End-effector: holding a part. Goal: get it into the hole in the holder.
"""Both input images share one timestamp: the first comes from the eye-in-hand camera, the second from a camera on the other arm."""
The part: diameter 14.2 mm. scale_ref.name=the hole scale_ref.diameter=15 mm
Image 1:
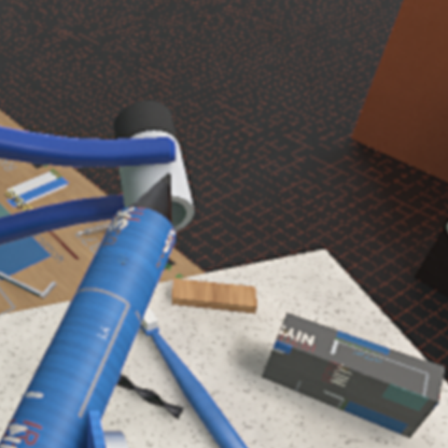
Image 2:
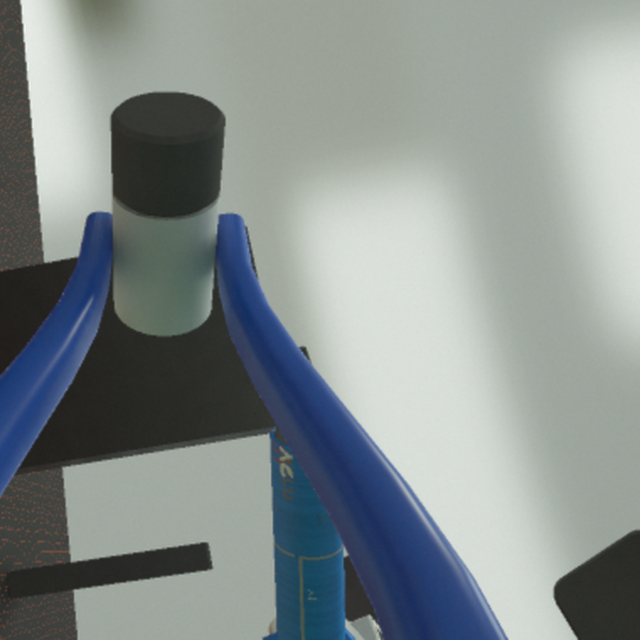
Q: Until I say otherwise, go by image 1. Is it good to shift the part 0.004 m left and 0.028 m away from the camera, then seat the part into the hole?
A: Not yet. Swing the part's tail end 25° right and 10° away from the camera, pivoting on its leading end. Then make that move, and slide it straight in.
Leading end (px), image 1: (168, 175)
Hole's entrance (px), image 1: (160, 216)
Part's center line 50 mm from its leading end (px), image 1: (88, 349)
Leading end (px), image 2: (302, 347)
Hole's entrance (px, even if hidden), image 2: (162, 302)
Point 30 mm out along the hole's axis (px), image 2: (159, 409)
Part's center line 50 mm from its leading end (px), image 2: (309, 577)
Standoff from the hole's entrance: 0.010 m
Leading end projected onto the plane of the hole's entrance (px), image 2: (309, 309)
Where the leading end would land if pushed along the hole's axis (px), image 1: (162, 145)
